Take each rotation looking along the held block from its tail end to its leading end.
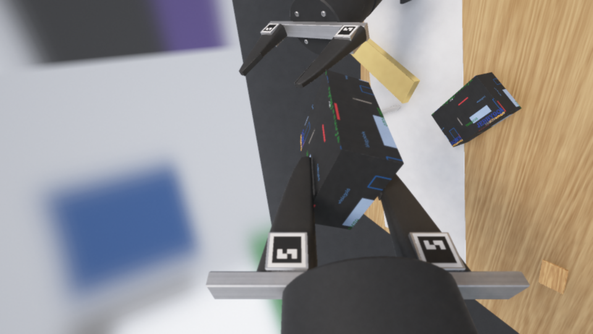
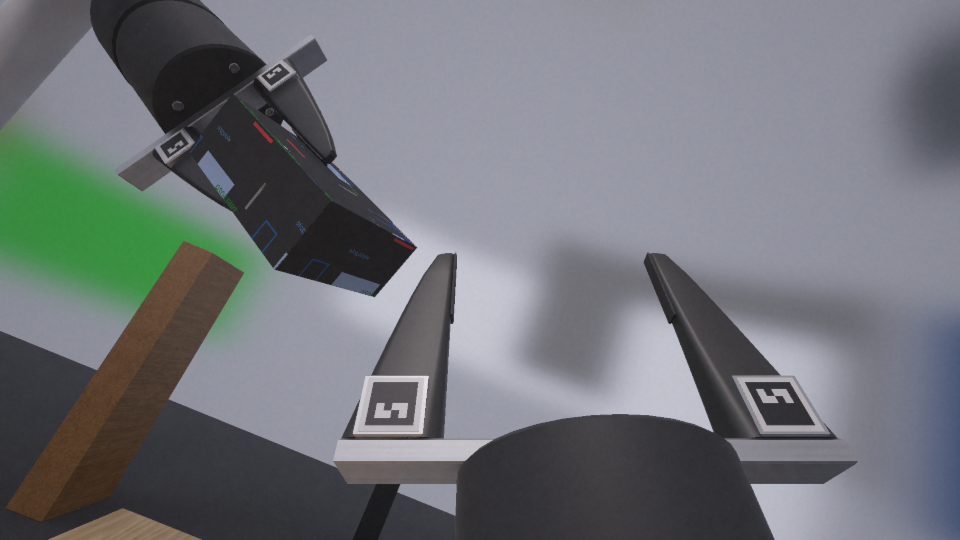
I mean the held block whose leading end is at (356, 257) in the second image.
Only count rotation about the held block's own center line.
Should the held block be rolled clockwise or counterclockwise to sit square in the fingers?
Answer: Counterclockwise
